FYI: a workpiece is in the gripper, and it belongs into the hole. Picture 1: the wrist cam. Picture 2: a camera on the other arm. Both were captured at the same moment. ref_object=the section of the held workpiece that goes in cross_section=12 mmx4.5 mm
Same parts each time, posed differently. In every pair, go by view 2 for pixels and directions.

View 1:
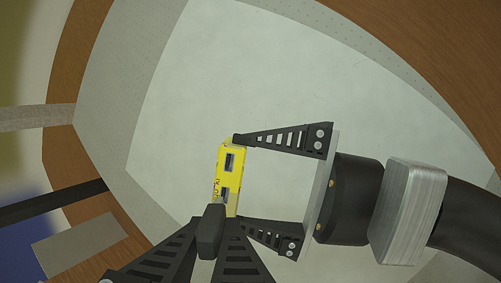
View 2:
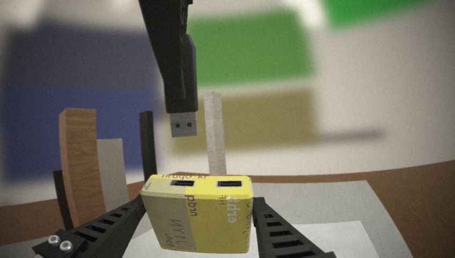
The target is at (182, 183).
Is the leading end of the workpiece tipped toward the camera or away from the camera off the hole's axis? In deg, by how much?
0°
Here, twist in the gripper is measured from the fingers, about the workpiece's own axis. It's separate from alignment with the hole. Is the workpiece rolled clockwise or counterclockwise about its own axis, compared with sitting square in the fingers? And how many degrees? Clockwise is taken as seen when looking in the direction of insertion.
0°
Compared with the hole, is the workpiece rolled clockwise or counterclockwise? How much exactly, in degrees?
Counterclockwise, 11°
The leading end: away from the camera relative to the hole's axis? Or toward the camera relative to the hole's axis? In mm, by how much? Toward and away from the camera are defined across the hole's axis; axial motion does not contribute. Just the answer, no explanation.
Toward, 1.4 mm
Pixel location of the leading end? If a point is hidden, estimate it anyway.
(184, 135)

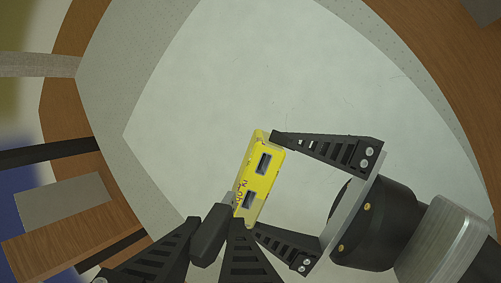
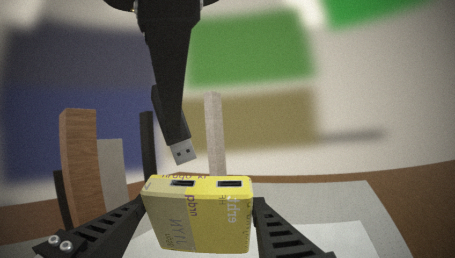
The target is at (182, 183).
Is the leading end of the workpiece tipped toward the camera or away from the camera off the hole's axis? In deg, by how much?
Toward, 16°
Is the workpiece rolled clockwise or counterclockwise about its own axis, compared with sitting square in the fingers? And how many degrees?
Counterclockwise, 2°
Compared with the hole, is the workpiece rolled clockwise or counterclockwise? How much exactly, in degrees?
Counterclockwise, 22°
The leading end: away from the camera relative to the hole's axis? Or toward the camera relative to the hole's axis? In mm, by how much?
Away, 9.0 mm
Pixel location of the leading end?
(186, 161)

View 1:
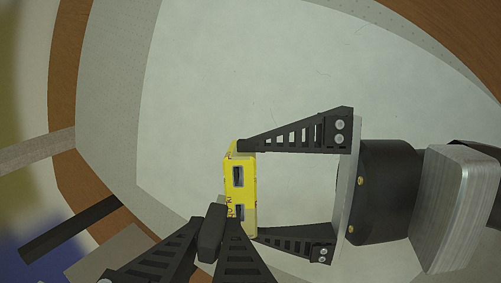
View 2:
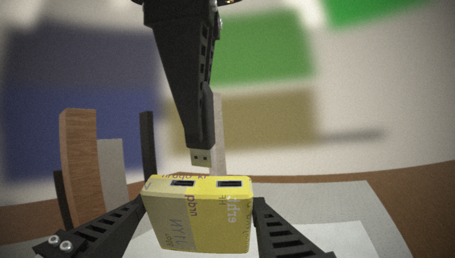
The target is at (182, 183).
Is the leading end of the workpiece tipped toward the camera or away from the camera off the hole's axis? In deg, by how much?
0°
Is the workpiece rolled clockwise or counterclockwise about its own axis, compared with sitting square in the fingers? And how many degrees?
Clockwise, 13°
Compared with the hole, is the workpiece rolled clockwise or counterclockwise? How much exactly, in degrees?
Clockwise, 13°
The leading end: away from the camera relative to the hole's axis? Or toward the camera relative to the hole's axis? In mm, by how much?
Away, 7.6 mm
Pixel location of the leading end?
(202, 165)
